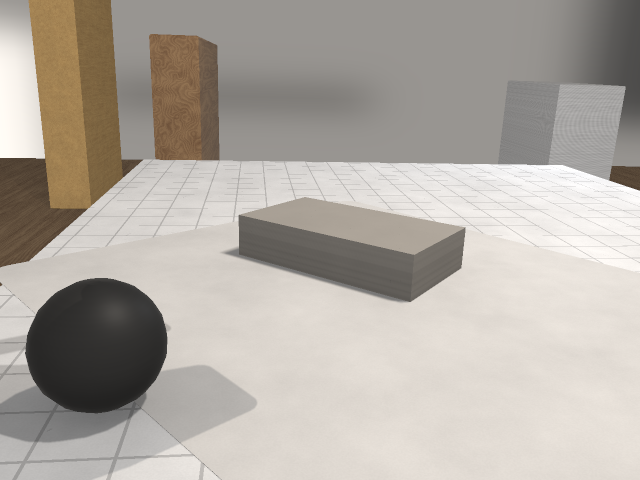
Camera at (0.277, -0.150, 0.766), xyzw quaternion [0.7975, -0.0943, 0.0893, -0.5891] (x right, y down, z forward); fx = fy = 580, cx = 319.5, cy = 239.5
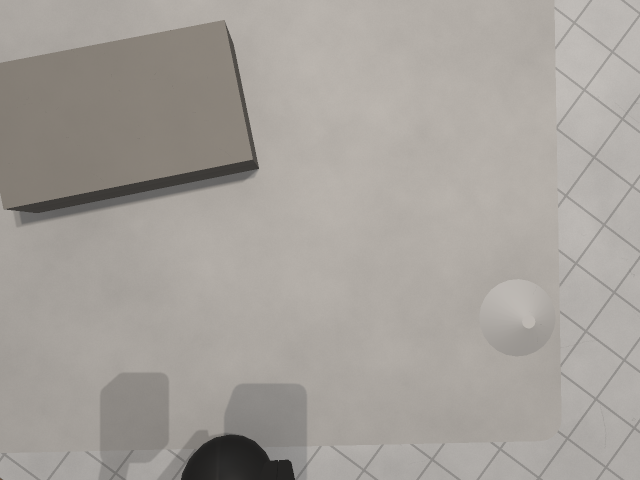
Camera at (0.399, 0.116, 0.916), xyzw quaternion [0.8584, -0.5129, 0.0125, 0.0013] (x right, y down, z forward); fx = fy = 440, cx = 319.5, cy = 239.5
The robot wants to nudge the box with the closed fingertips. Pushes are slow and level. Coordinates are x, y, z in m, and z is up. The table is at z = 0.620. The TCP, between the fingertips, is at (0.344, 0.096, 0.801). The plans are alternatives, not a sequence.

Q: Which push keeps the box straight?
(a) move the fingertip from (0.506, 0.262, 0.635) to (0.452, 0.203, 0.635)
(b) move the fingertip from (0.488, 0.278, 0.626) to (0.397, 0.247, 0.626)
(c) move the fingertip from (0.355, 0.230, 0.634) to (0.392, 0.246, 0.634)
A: (c)

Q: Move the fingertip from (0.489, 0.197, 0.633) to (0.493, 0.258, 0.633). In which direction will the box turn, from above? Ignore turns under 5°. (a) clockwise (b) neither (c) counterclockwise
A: c

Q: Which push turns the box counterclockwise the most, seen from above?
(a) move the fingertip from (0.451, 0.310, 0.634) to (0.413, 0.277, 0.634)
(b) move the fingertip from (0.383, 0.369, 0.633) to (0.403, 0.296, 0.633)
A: (a)

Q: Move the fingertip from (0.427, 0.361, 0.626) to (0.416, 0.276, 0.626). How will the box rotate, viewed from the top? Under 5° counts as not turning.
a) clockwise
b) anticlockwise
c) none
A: b

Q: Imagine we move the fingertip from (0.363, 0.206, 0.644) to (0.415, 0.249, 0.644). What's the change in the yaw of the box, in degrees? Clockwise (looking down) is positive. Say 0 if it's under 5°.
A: -6

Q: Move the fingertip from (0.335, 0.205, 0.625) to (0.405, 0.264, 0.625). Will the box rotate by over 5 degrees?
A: Yes.

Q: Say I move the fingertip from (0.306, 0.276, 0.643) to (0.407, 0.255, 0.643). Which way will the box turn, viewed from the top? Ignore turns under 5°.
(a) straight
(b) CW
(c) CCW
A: b

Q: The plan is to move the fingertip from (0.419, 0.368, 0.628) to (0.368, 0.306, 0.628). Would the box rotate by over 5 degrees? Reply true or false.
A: true

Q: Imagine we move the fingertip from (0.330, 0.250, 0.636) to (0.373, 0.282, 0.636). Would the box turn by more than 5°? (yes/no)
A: yes
